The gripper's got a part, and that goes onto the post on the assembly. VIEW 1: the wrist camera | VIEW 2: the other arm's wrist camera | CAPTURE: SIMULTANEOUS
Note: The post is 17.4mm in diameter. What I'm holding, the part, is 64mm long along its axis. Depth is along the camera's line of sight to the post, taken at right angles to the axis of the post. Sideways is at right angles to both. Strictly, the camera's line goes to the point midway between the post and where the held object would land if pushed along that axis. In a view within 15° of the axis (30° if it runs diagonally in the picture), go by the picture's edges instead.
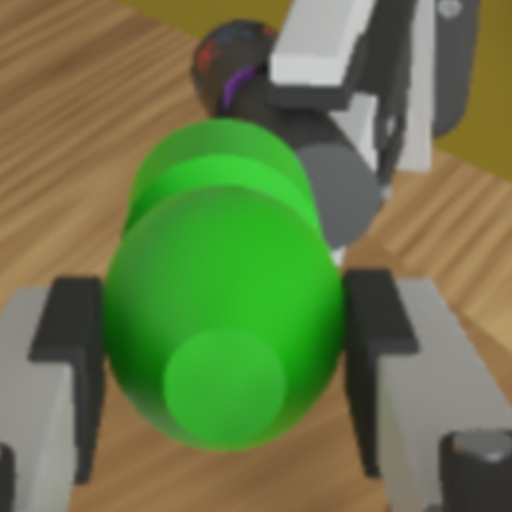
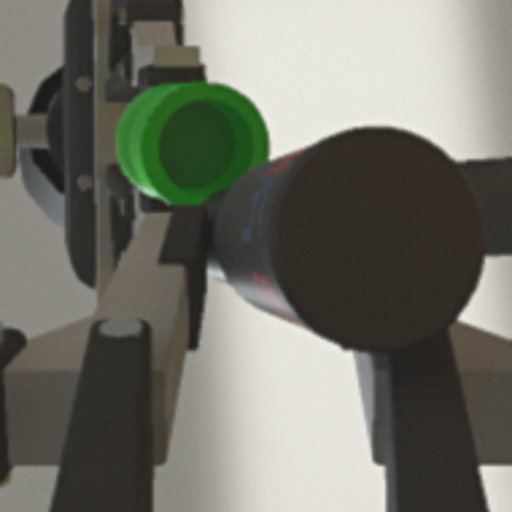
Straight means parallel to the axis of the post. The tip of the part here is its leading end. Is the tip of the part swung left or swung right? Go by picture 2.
It's swung right.

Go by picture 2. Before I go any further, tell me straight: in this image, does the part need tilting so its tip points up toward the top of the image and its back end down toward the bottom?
Yes

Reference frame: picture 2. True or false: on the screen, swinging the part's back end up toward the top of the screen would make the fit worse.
True

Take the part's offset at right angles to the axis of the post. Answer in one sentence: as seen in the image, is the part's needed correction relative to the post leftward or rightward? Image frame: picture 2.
Its needed correction is rightward.

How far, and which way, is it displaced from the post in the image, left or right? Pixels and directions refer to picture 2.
4.1 mm left

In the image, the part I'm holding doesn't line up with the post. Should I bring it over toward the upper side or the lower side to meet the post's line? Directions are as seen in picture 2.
lower

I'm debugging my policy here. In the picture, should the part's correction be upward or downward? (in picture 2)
Downward
